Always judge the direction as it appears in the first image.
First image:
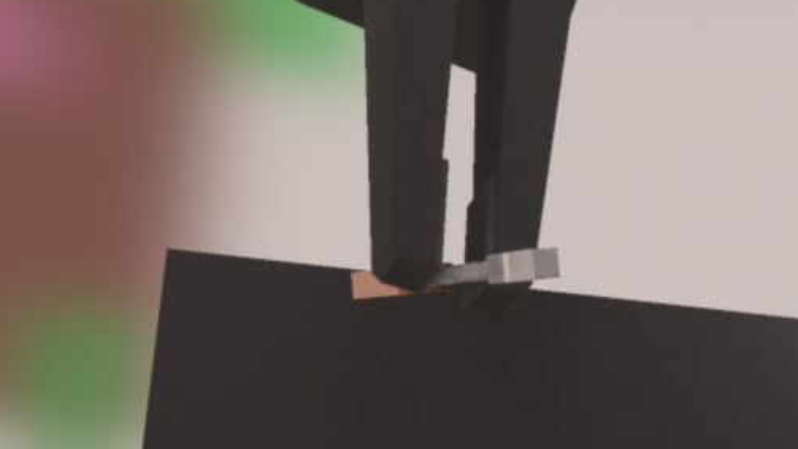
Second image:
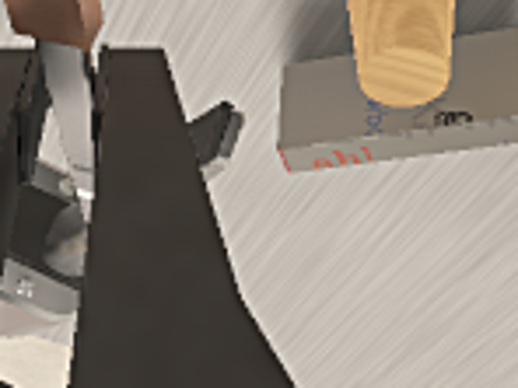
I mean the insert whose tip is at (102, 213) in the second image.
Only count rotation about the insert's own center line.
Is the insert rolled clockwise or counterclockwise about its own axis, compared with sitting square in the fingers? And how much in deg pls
20° counterclockwise
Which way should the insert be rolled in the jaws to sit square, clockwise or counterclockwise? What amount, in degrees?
20° clockwise
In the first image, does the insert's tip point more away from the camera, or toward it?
Toward
